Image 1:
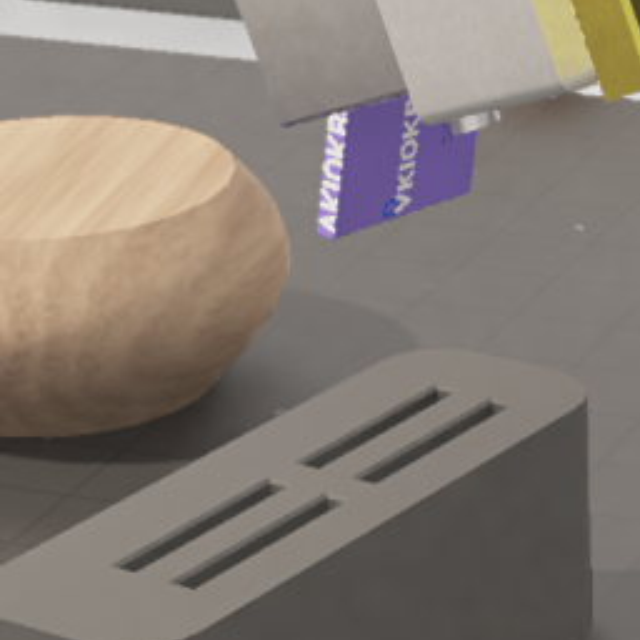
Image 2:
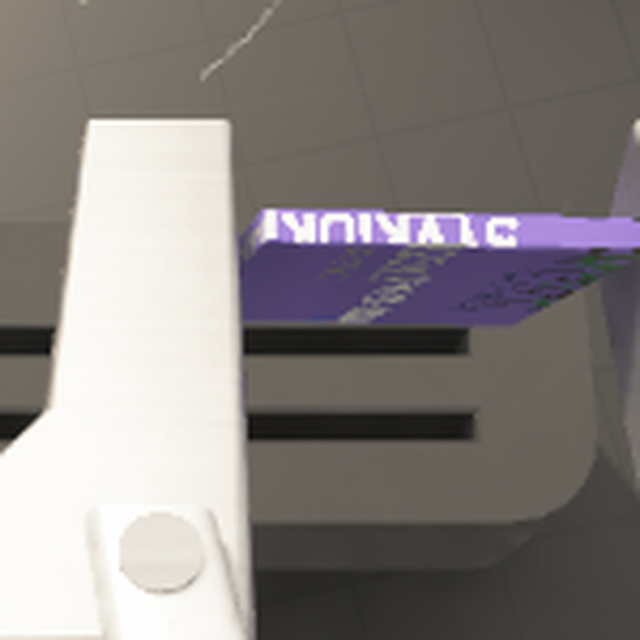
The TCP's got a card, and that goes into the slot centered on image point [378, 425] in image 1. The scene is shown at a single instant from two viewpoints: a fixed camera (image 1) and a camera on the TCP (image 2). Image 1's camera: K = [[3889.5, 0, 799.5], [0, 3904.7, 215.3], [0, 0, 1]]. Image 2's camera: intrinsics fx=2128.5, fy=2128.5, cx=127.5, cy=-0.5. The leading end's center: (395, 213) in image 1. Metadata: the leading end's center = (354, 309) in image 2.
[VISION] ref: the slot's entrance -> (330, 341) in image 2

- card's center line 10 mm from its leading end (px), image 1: (405, 122)
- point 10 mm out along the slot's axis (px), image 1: (375, 338)
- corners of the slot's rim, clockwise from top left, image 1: (299, 462), (436, 385), (454, 390), (318, 467)
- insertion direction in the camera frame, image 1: [0.00, 0.94, 0.34]
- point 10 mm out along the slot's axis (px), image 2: (341, 312)
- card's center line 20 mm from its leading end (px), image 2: (413, 264)
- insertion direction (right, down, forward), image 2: [0.00, 0.39, 0.92]
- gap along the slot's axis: 24.9 mm
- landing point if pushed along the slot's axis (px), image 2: (326, 384)
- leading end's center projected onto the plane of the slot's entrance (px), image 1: (404, 434)

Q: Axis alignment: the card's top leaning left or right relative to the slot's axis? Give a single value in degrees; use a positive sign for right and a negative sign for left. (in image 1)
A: 8

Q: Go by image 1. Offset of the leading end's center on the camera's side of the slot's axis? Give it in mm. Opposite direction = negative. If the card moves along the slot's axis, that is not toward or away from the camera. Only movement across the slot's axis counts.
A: 2.7

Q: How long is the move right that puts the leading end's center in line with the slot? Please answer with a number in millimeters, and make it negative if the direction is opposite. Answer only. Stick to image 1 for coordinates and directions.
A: -2.7

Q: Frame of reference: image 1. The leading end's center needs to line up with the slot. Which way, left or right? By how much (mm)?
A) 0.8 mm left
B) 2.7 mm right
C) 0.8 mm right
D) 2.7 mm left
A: D

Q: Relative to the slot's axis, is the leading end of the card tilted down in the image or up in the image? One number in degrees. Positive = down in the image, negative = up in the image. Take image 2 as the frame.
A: -6

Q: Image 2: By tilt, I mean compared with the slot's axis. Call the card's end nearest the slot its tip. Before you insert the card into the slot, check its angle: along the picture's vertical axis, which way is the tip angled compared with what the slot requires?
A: Up
